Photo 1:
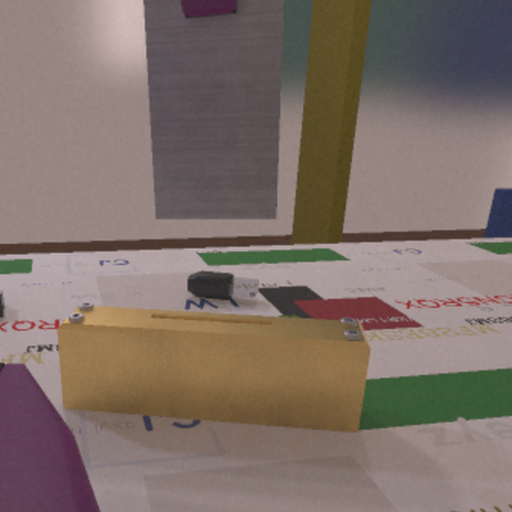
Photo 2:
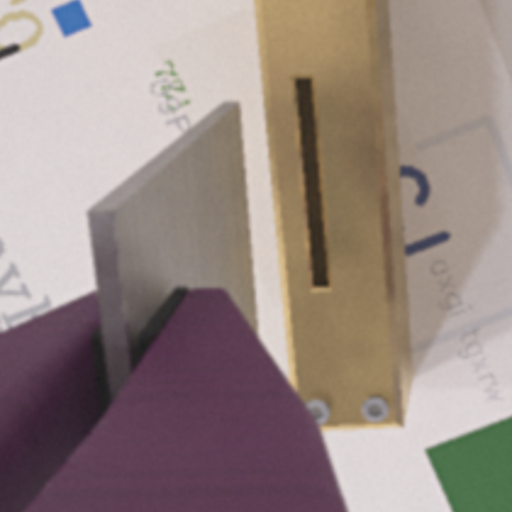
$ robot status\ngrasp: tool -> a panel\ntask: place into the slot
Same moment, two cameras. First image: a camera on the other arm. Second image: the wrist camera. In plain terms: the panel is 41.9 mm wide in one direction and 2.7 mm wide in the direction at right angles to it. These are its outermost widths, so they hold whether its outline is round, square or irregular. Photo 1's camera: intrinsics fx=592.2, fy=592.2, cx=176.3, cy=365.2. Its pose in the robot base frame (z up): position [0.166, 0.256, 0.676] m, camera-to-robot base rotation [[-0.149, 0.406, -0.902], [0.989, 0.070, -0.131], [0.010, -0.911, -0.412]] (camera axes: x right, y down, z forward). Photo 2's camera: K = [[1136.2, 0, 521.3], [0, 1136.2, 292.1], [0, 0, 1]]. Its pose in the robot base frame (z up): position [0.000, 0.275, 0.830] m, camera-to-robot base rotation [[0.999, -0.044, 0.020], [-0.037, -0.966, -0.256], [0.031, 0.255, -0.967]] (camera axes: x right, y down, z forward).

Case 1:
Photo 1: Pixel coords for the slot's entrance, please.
(211, 319)
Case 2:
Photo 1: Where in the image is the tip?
(215, 218)
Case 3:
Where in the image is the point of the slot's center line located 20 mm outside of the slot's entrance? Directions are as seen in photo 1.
(213, 264)
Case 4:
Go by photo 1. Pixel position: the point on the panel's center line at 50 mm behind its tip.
(213, 56)
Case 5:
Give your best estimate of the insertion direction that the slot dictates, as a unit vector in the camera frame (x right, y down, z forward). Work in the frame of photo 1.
[-0.01, 0.91, 0.41]
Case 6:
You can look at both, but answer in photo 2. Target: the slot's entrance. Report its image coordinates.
(311, 185)
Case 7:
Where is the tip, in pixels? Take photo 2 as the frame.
(242, 224)
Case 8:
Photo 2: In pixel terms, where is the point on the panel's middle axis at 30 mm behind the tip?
(210, 273)
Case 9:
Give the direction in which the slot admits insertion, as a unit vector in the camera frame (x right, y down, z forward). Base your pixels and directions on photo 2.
[-0.03, -0.25, 0.97]
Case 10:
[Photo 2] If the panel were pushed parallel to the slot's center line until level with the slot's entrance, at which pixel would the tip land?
(277, 190)
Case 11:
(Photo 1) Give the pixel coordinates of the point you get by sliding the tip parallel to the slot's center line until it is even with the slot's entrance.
(212, 312)
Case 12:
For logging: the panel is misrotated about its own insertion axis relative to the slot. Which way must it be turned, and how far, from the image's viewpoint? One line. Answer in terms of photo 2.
counterclockwise 2 degrees
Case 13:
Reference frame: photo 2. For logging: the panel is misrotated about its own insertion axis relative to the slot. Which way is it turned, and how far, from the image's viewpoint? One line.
clockwise 2 degrees
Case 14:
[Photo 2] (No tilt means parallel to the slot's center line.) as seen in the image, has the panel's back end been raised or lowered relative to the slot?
it's been lowered.
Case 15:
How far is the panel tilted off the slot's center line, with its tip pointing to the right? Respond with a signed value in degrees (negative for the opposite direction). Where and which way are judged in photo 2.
-3
